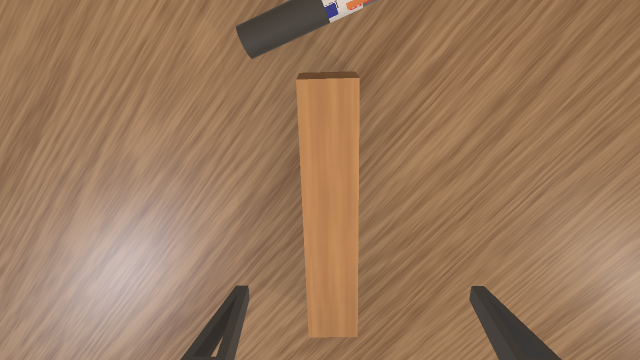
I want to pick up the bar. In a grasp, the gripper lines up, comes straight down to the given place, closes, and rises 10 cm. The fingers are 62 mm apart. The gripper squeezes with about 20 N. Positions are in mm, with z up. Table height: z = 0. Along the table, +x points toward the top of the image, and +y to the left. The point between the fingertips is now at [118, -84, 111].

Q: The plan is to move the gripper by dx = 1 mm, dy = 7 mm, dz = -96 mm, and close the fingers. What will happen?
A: It's held firmly, and lifts cleanly.
